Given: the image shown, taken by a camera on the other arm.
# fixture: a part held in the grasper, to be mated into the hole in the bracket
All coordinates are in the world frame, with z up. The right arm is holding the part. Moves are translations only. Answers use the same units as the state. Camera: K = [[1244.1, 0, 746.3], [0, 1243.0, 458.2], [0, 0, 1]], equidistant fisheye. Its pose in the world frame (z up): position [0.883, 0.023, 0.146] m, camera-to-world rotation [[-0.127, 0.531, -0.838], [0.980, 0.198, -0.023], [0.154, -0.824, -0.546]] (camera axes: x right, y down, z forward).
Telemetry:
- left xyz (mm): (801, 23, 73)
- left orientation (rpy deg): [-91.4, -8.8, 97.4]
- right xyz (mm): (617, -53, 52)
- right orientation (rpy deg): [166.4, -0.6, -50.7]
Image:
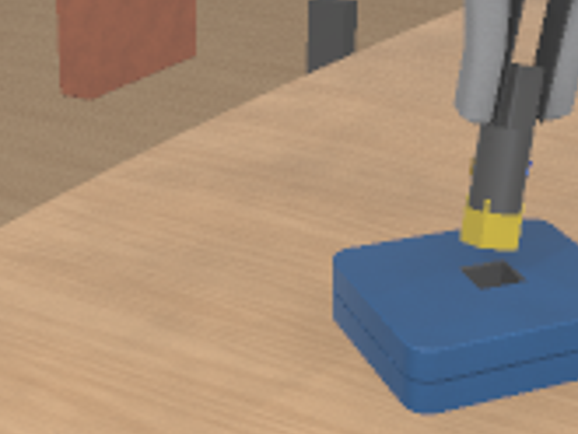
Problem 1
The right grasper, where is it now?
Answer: (617, -53, 52)
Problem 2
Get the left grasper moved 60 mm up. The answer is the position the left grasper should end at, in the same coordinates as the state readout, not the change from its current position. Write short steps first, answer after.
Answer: Now at (801, 23, 73)
Move by (0, 0, 60)
x: 801 + 0 = 801
y: 23 + 0 = 23
z: 73 + 60 = 133
Answer: (801, 23, 133)
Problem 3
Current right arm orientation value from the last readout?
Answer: [166.4, -0.6, -50.7]
